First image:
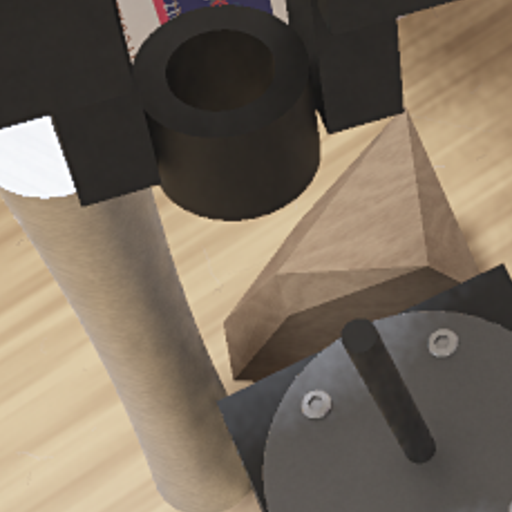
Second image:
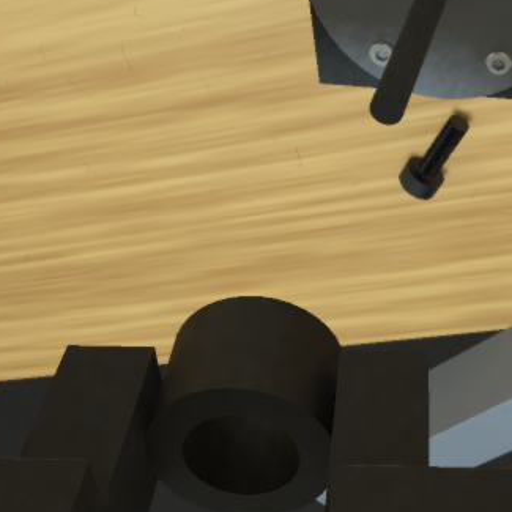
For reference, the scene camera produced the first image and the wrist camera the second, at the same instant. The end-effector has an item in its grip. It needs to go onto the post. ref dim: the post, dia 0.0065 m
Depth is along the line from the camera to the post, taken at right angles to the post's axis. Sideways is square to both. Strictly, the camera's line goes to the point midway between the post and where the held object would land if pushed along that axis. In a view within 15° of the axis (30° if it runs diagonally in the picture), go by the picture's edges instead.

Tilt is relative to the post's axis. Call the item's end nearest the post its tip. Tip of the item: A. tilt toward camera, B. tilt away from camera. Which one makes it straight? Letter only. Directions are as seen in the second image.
A
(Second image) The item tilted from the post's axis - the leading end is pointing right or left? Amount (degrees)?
8.4 degrees left
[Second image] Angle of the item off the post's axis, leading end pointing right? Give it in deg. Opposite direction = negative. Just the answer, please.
-8.4
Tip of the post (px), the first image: (358, 335)
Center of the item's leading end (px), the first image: (237, 156)
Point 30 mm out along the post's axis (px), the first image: (317, 258)
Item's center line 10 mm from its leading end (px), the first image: (228, 108)
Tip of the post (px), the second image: (386, 110)
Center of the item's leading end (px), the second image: (259, 361)
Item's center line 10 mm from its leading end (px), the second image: (249, 413)
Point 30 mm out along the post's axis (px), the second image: (344, 215)
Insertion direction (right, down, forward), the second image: [0.23, -0.71, 0.66]
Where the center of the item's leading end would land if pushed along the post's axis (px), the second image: (369, 103)
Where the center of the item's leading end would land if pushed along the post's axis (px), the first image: (340, 338)
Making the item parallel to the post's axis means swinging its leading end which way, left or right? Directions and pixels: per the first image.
Right
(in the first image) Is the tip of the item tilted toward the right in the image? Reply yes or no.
no
